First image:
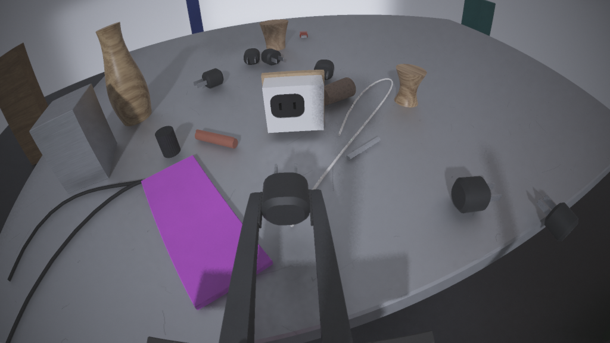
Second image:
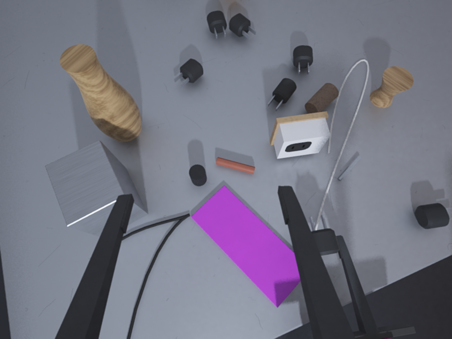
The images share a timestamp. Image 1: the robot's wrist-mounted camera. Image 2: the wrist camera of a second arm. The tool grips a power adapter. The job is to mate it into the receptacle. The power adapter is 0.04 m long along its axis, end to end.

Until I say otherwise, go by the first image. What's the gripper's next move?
It's lined up and straight, so slide it straight in.
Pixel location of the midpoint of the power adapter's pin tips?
(286, 166)
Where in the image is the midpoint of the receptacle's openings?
(287, 106)
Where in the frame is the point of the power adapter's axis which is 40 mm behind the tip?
(285, 215)
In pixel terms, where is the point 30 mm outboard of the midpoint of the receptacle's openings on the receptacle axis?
(287, 124)
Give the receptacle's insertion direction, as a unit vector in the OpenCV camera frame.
[-0.04, -0.67, 0.74]
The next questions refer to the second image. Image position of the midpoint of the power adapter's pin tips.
(316, 215)
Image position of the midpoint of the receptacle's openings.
(298, 147)
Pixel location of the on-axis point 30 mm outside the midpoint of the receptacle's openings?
(304, 170)
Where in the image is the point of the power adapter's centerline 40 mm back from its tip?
(326, 254)
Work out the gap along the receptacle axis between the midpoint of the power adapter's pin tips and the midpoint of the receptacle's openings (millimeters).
81.5 mm
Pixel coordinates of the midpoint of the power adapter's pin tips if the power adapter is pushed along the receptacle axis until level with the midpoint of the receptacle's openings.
(298, 147)
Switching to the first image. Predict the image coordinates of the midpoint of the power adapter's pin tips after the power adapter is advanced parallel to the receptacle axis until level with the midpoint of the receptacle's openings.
(287, 106)
